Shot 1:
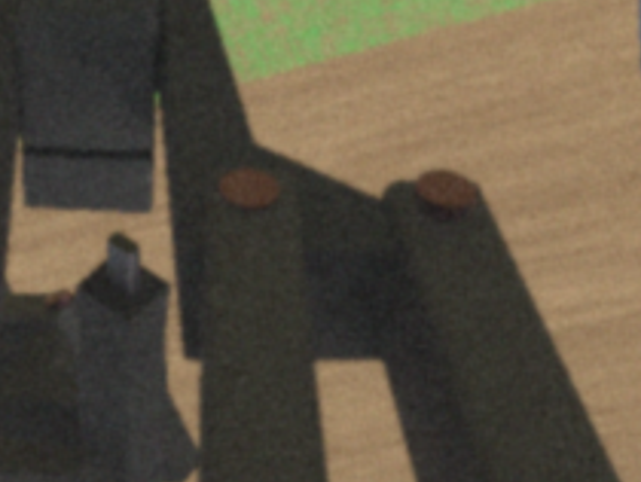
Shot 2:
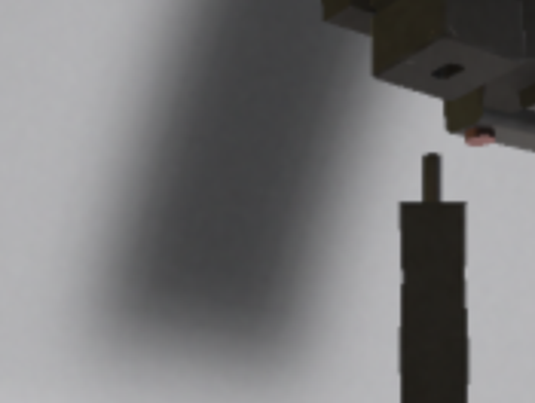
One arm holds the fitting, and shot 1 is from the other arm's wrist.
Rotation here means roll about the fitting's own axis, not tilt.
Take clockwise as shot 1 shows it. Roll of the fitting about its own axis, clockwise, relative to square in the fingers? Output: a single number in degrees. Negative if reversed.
-1

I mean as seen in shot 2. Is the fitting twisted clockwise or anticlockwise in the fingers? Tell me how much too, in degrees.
clockwise, 1 deg

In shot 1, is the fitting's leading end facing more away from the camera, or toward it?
toward
